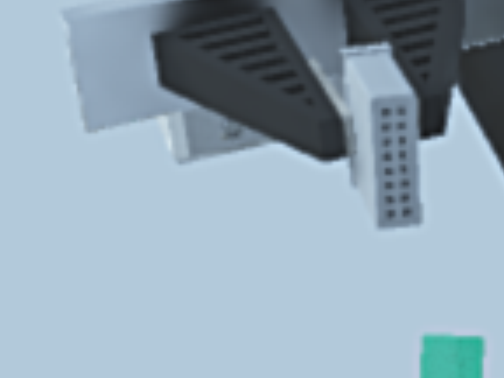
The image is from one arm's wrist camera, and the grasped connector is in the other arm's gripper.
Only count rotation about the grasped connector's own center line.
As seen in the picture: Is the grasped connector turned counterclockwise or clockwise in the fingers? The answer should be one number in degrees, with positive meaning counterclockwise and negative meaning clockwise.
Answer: -4.5
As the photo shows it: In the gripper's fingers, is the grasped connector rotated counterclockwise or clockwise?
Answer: Clockwise
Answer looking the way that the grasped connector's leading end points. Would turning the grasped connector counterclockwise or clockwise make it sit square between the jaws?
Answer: Clockwise
